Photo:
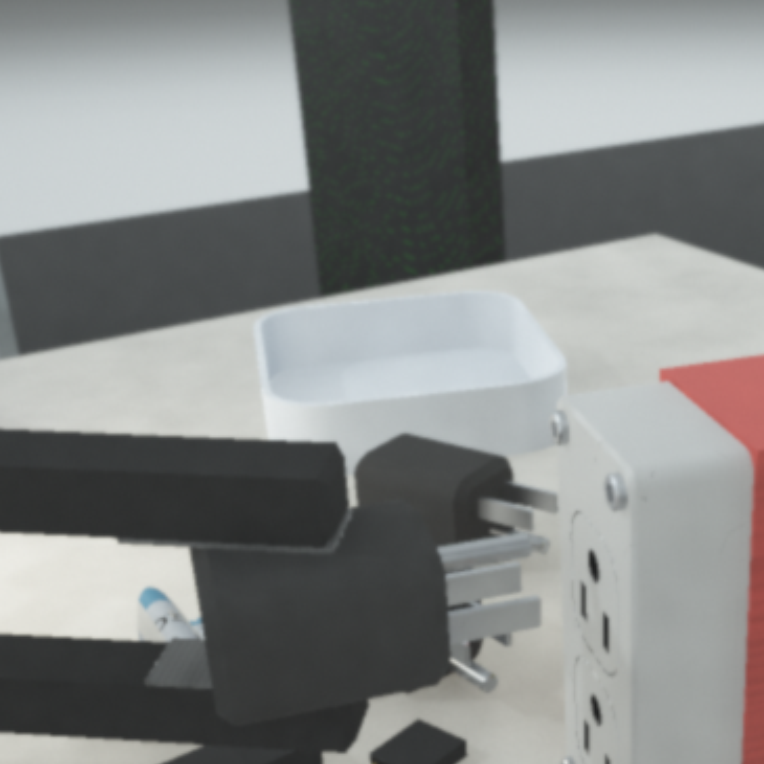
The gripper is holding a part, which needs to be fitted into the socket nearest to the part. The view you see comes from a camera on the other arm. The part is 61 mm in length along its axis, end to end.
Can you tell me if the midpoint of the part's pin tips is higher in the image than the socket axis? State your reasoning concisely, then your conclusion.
Leading end at (530, 570), socket at (594, 593)
Gap along the axis ≈ 11.2 mm
Pushed straight in, it lands at (585, 560)
Its miss has a component of 33.5 px toward the top of the picture
Scale that way ≈ 5.21 px/mm
Offset = 33.5 / 5.21 = 6.4 mm
Final answer: Yes
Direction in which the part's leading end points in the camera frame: [0.94, -0.16, 0.29]
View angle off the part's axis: 76°
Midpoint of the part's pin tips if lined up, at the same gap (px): (538, 603)
